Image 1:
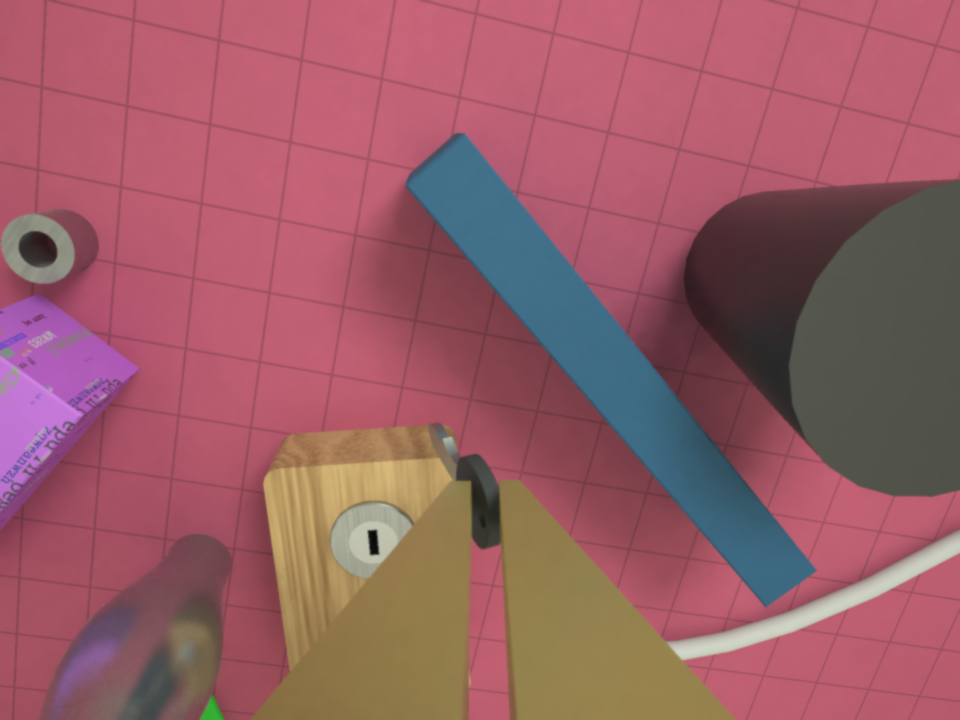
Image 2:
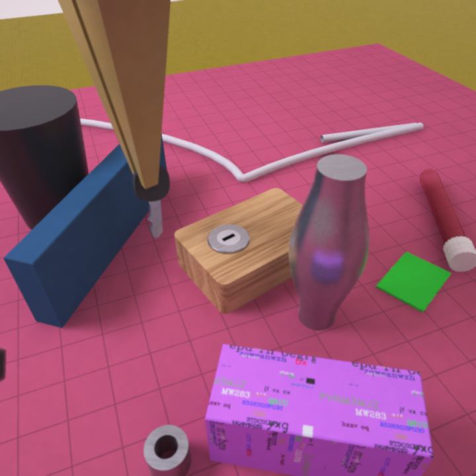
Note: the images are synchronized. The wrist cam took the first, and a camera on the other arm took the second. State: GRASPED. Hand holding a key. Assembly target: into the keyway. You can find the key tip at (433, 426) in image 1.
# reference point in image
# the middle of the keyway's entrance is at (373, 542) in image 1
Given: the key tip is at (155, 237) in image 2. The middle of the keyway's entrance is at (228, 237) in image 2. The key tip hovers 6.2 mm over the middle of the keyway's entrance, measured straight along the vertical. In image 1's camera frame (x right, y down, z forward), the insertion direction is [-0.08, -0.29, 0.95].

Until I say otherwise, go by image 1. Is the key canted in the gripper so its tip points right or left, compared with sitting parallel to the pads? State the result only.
Left
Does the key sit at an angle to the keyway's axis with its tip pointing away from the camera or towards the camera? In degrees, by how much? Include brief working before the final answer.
Tip at (433, 426)
30 mm back along its center line: (475, 494)
If it were straight, that would be at (434, 476)
The difference has a component of 21.1 px away from the camera
At about 3.82 px/mm, that's 21.1 / 3.82 = 5.5 mm
Its tail end leans asin(5.5 / 30) = 11° that way, so its tip points towards the camera
So: Towards, 11 deg
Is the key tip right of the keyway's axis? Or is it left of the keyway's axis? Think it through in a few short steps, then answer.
Tip at (433, 426), keyway at (373, 542)
Gap along the axis ≈ 6.2 mm
Pushed straight in, it lands at (432, 418)
Its miss has a component of 51.3 px right
Scale that way ≈ 3.48 px/mm
Offset = 51.3 / 3.48 = 14.7 mm
So: Right
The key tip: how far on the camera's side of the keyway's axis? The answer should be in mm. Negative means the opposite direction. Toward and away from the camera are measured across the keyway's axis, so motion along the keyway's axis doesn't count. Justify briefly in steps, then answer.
Image 1: tip at (433, 426), keyway at (373, 542)
Image 2: tip at (155, 237), keyway at (228, 237)
Let g be the gap along the axis, d the offset away from image 1's camera, and s the offset to the right in image 1
s ≈ 14.7 mm
In image 1 it looks -31.8 mm out along the axis: 0.53 g + 0.85 d - 0.05 s = -31.8
In image 2 it looks 1.7 mm out along the axis: 0.75 g + 0.29 d + 0.59 s = 1.7
Solving: g = 6.4 mm, d = -40.5 mm
So: +40.5
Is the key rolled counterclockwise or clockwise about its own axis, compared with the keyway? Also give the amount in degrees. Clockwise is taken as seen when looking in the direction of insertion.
Clockwise, 1 deg
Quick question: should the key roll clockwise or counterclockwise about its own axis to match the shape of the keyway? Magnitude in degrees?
Counterclockwise, 1 deg
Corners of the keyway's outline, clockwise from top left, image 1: (367, 530), (377, 529), (379, 554), (369, 555)
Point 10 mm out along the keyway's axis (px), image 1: (371, 561)
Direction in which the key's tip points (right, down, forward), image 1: [-0.39, -0.47, 0.79]
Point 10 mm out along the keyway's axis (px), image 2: (228, 224)
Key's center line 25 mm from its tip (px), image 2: (152, 195)
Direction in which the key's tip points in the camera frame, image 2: [0.01, 0.95, 0.32]
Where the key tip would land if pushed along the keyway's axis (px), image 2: (157, 244)
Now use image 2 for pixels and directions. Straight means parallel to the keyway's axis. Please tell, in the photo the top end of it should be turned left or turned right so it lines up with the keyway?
left
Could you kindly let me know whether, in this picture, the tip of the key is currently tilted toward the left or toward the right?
The tip is tilted toward the left.
